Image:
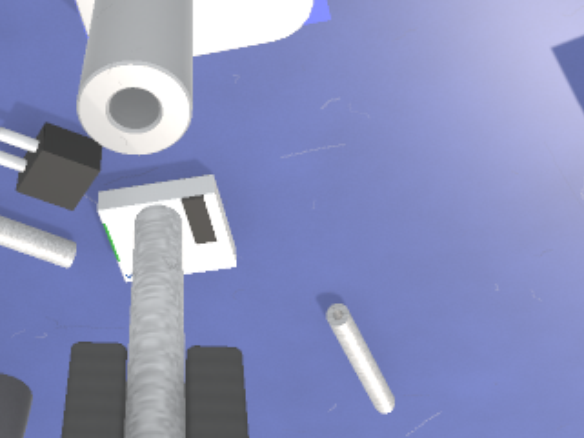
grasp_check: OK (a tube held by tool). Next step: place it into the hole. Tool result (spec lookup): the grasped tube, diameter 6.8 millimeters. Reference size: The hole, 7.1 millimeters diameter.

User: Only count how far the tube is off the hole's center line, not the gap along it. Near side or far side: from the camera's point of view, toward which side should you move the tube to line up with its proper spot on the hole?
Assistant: Near side

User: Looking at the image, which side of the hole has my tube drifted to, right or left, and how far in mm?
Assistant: Right, 4.4 mm

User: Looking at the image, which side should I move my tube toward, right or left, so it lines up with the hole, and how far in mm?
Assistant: Left, 4.4 mm
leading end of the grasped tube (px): [158, 223]
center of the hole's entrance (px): [134, 110]
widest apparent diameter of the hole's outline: 51 px
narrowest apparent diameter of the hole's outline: 41 px
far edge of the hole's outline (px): [132, 131]
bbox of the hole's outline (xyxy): [108, 89, 159, 131]
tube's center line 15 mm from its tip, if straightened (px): [154, 319]
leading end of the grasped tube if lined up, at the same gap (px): [132, 125]
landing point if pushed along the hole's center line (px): [159, 206]
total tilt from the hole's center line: 1.3°
